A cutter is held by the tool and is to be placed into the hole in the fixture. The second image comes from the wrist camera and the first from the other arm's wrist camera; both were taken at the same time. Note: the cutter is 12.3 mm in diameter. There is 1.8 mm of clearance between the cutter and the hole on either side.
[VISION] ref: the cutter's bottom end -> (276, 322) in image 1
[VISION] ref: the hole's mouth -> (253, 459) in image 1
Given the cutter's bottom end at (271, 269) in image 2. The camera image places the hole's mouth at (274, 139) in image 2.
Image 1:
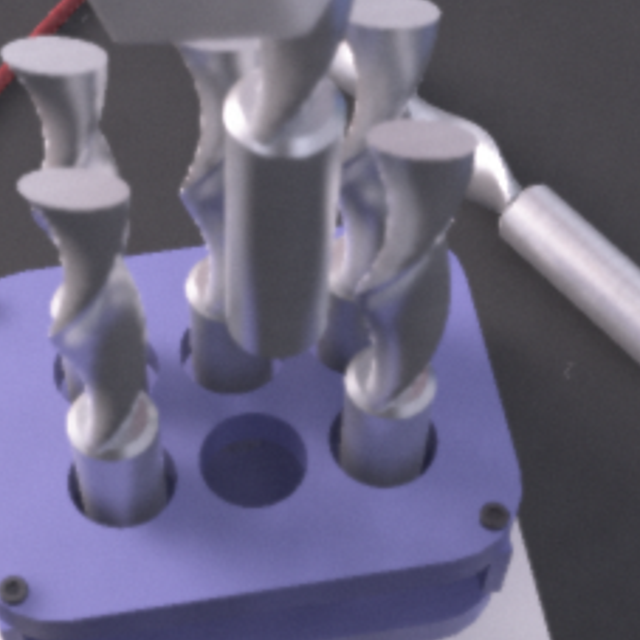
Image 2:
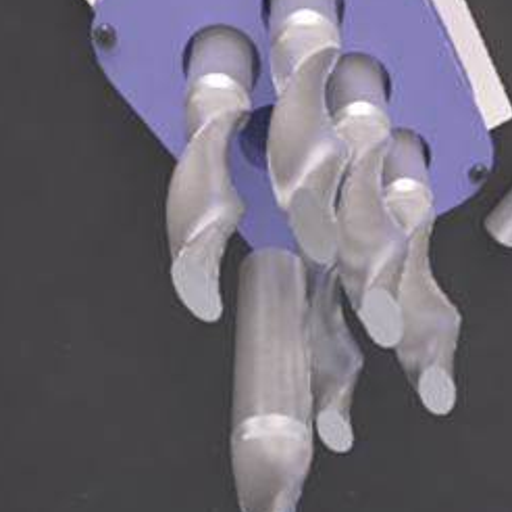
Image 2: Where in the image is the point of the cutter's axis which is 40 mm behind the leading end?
(271, 444)
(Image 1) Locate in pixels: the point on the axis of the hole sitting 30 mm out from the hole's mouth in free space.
(251, 348)
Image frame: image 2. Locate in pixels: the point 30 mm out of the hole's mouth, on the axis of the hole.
(274, 223)
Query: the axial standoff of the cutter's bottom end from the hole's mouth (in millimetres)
39 mm
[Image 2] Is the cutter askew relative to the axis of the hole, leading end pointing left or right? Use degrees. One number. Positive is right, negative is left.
0
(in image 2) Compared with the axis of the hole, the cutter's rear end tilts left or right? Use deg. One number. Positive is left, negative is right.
0
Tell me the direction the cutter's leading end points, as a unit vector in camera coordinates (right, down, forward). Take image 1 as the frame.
[0.00, 0.47, 0.88]
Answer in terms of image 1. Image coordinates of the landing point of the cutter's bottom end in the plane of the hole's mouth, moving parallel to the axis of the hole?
(274, 470)
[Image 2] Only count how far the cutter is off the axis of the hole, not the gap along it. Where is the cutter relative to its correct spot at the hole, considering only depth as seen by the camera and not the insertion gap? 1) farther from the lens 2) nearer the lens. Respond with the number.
1
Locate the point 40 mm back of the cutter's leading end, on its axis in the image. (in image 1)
(285, 105)
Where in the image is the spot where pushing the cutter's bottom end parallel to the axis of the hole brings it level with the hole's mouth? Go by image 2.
(272, 154)
